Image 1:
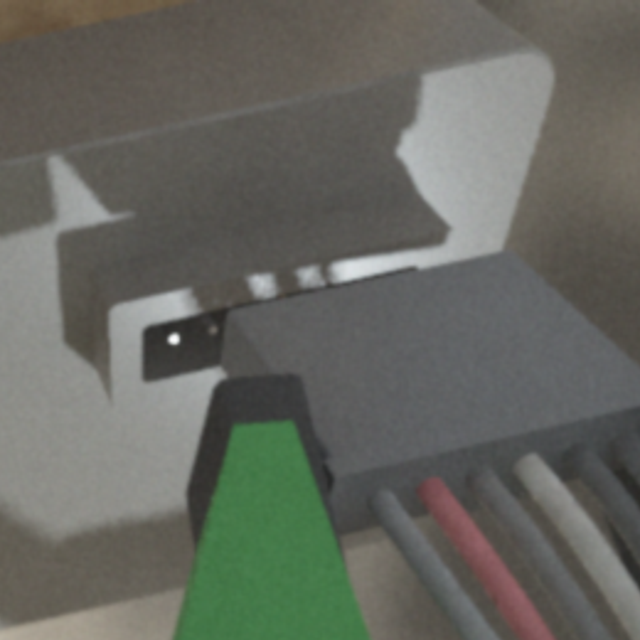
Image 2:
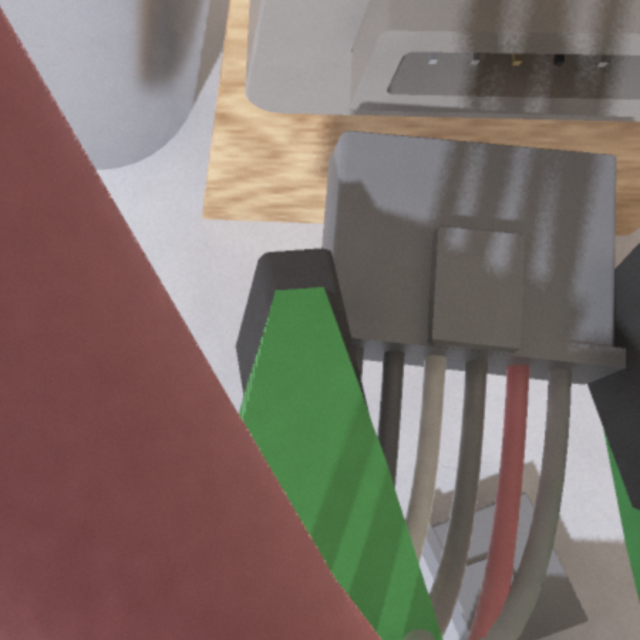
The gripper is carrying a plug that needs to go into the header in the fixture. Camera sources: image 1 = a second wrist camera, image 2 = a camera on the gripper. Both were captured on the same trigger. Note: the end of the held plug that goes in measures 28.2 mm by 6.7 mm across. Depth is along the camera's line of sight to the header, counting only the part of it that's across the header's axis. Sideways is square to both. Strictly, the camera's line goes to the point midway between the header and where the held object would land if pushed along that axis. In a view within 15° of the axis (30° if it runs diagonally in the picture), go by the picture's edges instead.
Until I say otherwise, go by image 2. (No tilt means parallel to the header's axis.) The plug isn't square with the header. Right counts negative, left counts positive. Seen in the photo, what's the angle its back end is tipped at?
2°
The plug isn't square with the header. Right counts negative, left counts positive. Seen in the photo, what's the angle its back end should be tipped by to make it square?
-2°
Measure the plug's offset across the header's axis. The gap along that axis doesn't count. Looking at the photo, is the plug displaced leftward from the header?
Yes
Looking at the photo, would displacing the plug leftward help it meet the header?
No
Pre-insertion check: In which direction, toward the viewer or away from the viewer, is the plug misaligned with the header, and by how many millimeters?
Away from the viewer, 2.7 mm
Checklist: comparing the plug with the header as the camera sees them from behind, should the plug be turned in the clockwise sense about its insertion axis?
No
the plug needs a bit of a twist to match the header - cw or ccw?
ccw
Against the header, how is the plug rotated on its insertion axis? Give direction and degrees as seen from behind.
Clockwise 3°
